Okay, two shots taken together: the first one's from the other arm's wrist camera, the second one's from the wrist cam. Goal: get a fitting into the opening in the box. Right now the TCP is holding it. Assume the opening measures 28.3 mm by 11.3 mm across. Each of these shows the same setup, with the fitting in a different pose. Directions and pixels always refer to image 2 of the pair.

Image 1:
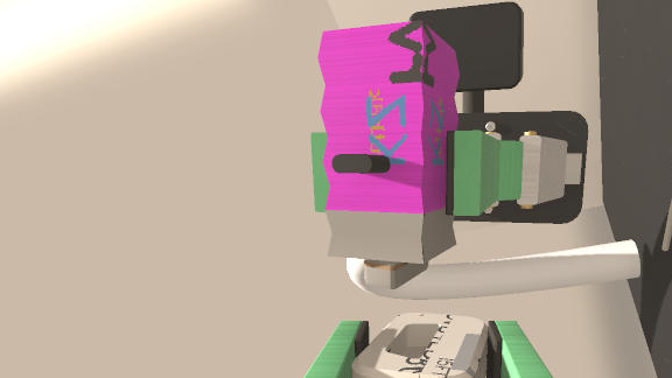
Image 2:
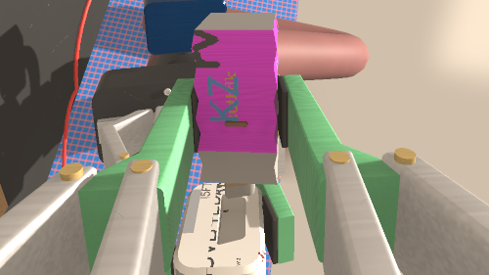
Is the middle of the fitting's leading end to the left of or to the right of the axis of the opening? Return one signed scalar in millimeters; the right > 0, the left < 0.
+5.1
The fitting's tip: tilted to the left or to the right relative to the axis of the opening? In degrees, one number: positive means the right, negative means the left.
0
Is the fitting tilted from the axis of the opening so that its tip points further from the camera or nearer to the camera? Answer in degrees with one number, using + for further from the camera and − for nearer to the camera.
0
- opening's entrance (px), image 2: (232, 216)
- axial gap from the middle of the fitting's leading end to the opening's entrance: 19.1 mm

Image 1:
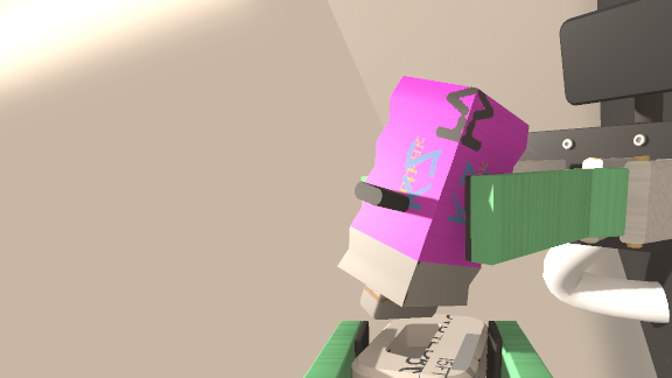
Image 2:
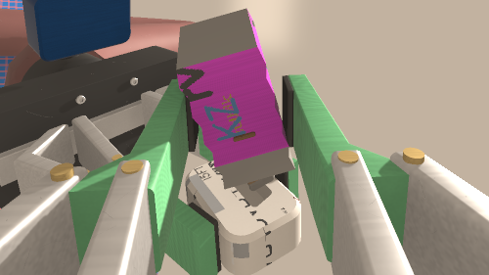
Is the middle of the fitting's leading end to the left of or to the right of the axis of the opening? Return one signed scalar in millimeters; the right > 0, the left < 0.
+5.5
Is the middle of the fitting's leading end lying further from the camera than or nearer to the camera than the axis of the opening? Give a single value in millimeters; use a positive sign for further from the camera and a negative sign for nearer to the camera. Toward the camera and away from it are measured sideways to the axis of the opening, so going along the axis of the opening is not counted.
+2.5
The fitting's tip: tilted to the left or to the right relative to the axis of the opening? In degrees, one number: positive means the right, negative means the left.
+12
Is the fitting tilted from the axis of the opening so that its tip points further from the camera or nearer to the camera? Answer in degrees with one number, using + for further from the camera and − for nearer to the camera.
+15
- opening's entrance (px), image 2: (246, 182)
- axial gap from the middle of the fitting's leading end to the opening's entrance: 8.0 mm

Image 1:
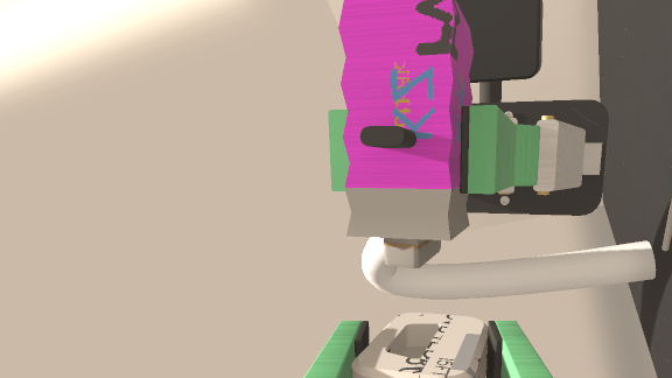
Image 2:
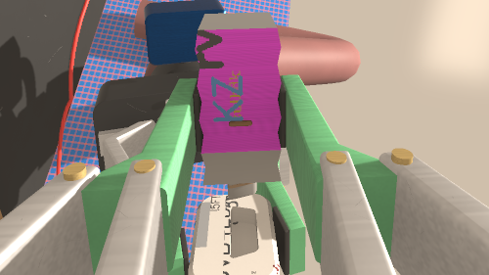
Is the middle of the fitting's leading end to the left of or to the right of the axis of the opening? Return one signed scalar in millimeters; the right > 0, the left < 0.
0.0
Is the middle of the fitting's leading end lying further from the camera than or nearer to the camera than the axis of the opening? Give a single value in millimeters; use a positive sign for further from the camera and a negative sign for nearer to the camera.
0.0
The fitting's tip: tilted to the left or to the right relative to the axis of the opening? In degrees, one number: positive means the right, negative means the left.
0
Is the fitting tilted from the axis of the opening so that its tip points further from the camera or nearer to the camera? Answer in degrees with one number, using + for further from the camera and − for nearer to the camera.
0
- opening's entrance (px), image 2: (243, 229)
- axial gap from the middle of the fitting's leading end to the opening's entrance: 25.1 mm
